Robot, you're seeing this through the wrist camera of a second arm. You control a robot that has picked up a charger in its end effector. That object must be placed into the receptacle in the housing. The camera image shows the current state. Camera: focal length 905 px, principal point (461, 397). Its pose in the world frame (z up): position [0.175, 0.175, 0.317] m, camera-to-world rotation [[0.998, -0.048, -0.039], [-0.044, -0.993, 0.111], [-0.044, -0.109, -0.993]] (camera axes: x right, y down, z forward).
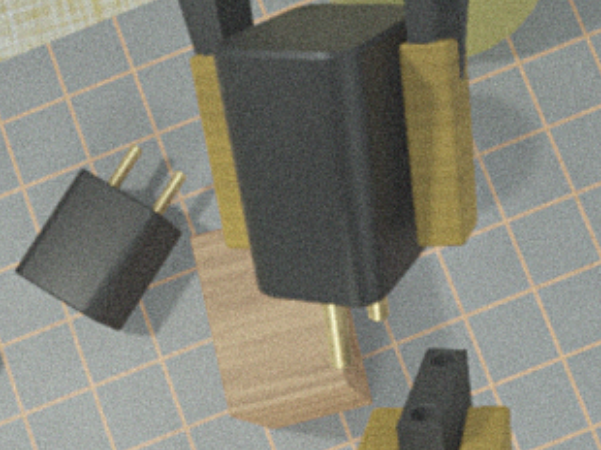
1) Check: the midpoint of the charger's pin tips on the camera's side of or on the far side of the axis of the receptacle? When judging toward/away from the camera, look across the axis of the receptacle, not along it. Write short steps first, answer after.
Leading end at (361, 339), receptacle at (433, 384)
Gap along the axis ≈ 5.8 mm
Pushed straight in, it lands at (365, 364)
Its miss has a component of 30.1 px away from the camera
Scale that way ≈ 2.63 px/mm
Offset = 30.1 / 2.63 = 11.4 mm
=> far side

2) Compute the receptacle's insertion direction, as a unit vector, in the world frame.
[0.03, -0.76, -0.64]

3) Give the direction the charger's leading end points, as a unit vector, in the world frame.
[-0.02, -0.76, -0.65]

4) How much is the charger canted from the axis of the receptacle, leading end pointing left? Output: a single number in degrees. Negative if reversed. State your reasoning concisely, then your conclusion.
Leading end at (361, 339)
50 mm back along its center line: (329, 86)
If it were straight, that would be at (316, 86)
The difference has a component of 13.7 px right
At about 5.9 px/mm, that's 13.7 / 5.9 = 2.3 mm
Its tail end leans asin(2.3 / 50) = 3° that way, so its leading end points left
=> 3

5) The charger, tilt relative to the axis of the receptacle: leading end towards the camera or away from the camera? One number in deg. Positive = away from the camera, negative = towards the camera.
1

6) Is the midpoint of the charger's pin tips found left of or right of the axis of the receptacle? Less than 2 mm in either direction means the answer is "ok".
left

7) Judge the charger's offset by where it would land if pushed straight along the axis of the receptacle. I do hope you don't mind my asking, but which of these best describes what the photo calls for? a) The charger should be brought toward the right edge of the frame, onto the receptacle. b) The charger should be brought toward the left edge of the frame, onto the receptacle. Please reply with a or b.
a

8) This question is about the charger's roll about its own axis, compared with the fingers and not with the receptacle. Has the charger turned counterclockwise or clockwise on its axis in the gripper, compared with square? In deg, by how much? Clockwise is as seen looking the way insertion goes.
8° clockwise

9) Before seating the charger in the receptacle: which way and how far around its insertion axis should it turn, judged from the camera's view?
counterclockwise 8°

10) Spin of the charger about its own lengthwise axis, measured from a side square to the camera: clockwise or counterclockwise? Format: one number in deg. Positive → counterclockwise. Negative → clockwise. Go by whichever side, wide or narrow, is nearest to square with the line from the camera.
-27
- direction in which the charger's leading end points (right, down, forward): [0.05, 0.83, 0.56]
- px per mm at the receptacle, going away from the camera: 2.8
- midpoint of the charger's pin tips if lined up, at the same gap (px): (429, 358)
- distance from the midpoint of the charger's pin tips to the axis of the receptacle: 17.1 mm
